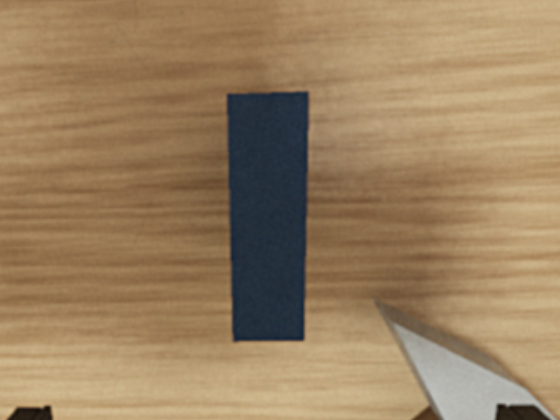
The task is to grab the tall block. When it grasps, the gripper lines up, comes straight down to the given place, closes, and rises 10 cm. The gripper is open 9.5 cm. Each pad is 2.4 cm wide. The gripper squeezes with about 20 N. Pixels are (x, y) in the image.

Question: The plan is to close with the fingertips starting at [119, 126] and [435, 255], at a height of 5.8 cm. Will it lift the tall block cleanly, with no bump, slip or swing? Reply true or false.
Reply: true
